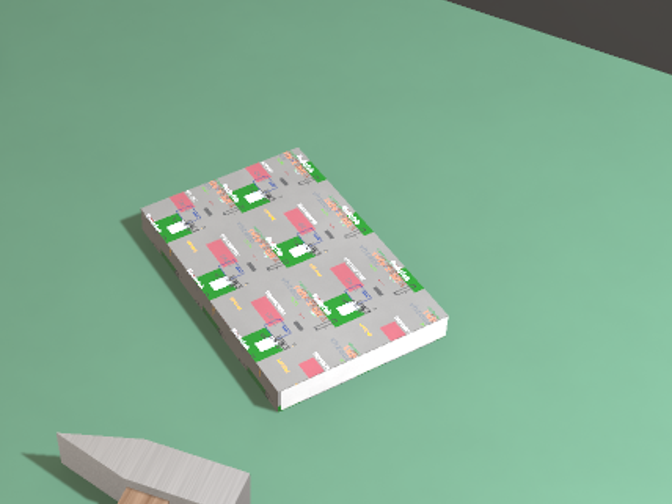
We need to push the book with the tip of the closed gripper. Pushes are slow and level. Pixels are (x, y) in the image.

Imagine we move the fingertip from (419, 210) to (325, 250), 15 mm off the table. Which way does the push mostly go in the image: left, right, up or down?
left

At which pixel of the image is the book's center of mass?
(288, 270)

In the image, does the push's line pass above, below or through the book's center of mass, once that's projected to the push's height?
Through it

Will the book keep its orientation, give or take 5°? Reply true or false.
true
